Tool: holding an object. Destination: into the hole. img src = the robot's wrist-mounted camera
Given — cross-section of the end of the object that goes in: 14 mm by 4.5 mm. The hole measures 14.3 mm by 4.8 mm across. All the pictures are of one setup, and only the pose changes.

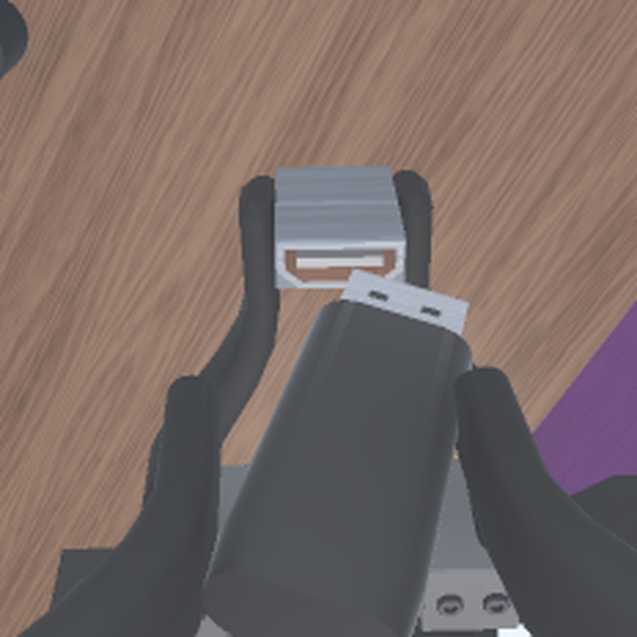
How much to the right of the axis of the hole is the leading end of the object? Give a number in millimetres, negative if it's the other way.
7
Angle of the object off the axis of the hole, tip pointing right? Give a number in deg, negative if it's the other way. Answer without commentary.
15.9
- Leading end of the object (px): x=406, y=299
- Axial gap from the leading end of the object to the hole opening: 11 mm

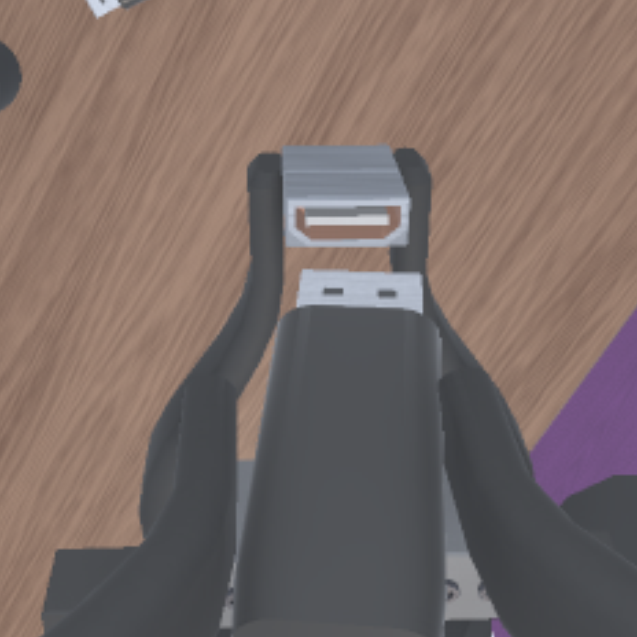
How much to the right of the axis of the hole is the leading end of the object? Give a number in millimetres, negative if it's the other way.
0
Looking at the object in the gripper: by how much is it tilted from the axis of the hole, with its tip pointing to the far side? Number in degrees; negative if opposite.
-9.8
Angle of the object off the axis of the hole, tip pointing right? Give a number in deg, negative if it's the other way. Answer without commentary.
10.0
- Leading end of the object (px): x=361, y=285
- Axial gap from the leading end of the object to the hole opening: 19 mm

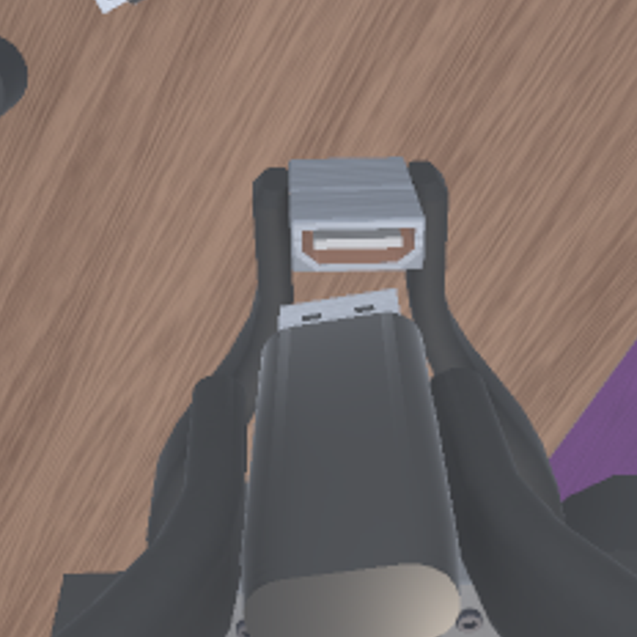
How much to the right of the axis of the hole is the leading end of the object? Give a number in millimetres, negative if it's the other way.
-3
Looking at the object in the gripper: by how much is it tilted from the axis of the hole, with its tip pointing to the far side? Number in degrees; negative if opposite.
0.5
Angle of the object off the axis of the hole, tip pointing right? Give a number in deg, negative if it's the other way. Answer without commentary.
2.7
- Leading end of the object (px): x=340, y=312
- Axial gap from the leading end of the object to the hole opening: 10 mm

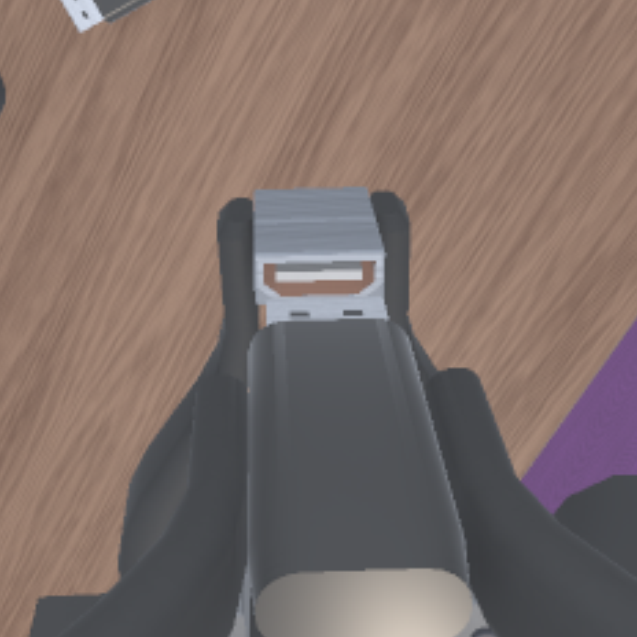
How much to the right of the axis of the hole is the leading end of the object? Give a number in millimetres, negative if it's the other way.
0
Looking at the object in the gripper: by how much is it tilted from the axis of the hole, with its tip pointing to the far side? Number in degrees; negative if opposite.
0.0
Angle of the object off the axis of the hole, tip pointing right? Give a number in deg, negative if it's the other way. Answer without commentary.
0.0
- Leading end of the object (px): x=324, y=313
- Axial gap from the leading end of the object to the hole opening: 9 mm

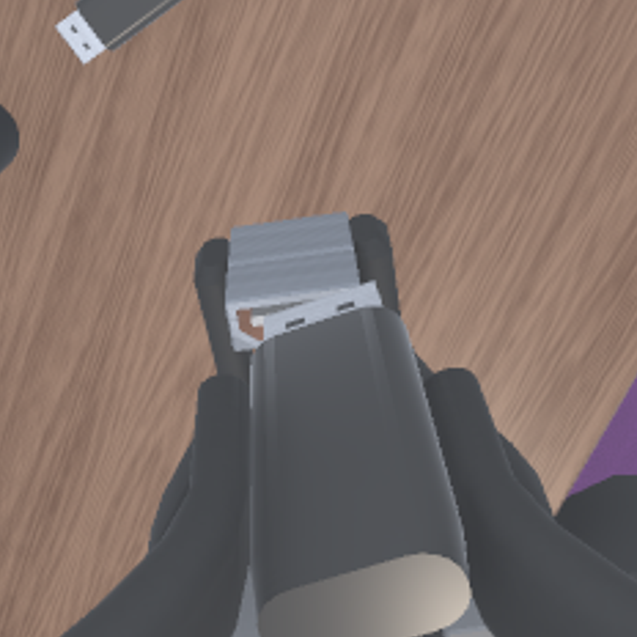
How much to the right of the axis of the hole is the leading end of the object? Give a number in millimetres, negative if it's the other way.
3
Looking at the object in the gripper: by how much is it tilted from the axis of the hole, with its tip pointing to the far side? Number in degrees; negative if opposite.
0.4
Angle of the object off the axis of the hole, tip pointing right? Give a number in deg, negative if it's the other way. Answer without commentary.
-0.8
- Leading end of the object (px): x=324, y=313
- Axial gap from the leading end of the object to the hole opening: 3 mm

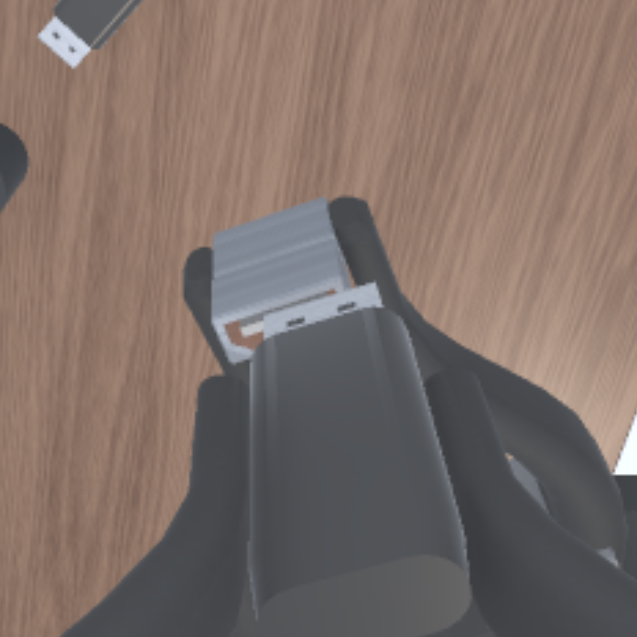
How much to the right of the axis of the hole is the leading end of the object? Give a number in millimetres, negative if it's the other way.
5
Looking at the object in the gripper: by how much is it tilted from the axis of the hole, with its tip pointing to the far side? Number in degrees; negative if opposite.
3.4
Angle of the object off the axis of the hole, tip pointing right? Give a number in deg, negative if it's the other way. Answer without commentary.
0.7
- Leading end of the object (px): x=324, y=313
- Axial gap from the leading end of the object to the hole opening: 1 mm

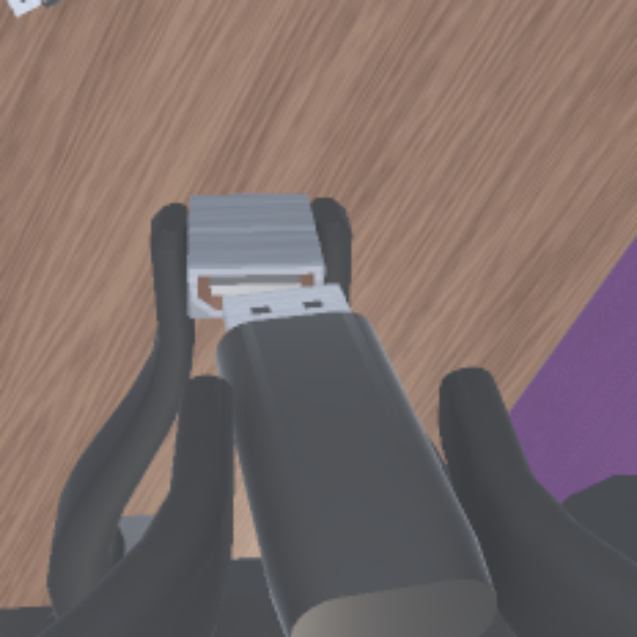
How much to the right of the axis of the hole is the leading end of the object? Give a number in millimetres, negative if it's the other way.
3
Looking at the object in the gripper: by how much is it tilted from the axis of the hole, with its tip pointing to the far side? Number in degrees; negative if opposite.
-3.6
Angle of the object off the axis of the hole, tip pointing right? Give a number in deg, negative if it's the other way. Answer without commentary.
-6.6
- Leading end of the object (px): x=280, y=304
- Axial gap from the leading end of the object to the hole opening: 4 mm

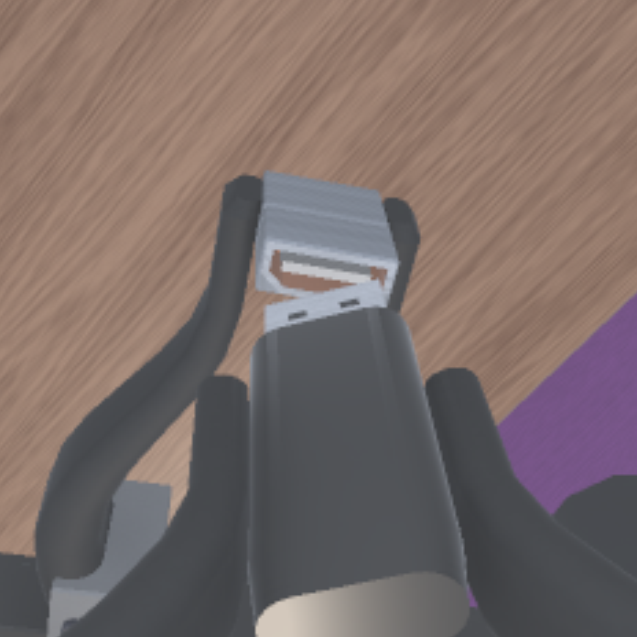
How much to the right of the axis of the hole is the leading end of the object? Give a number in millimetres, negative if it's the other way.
-1
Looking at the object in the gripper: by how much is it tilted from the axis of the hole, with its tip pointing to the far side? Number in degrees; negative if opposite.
-1.4
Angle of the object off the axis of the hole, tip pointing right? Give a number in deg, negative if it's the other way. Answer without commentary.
0.3
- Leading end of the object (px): x=325, y=307
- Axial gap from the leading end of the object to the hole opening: 4 mm
